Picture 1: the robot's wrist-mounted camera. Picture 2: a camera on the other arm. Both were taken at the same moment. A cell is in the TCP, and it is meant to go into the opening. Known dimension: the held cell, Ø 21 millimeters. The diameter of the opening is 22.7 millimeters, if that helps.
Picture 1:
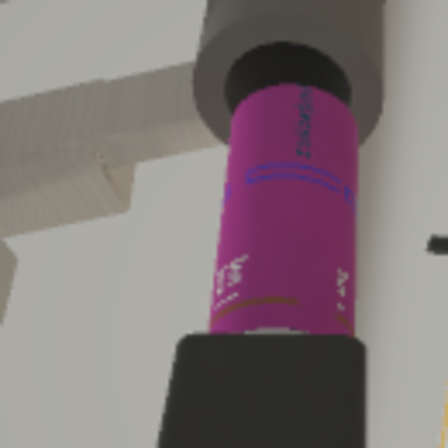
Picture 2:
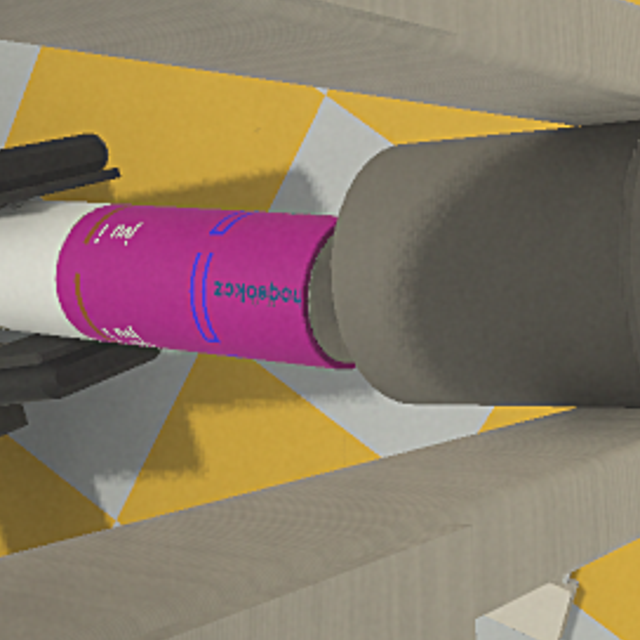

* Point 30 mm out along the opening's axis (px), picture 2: (243, 280)
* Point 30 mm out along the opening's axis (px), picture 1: (276, 218)
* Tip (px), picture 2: (355, 293)
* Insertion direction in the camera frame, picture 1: [0.00, -0.80, 0.60]
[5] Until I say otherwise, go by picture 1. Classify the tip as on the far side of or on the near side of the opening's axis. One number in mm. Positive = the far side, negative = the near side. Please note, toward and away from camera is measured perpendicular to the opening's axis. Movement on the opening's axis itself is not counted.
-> -3.2
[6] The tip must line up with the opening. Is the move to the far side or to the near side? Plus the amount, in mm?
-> Far side, 3.2 mm
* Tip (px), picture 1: (295, 130)
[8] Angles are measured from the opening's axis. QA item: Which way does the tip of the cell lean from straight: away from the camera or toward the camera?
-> The tip leans 6° toward the camera.
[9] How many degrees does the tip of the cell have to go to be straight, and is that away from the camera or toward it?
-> 6°, away from the camera
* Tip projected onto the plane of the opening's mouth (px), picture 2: (430, 290)
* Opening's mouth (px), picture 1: (288, 96)
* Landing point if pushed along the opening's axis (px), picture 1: (299, 83)
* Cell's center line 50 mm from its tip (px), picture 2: (93, 270)
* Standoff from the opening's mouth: 12.6 mm
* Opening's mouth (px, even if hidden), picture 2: (417, 273)
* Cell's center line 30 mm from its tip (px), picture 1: (285, 278)
